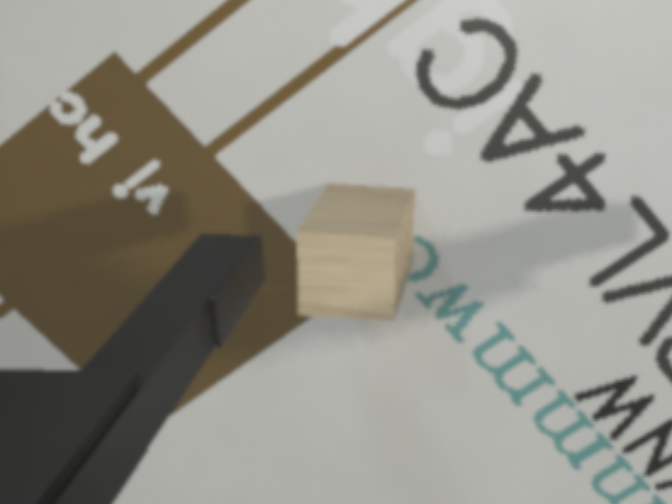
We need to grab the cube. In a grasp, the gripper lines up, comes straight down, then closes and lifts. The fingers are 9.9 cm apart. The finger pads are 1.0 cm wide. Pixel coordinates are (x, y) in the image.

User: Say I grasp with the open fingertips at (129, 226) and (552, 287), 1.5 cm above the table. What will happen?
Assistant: It's held firmly, and lifts cleanly.
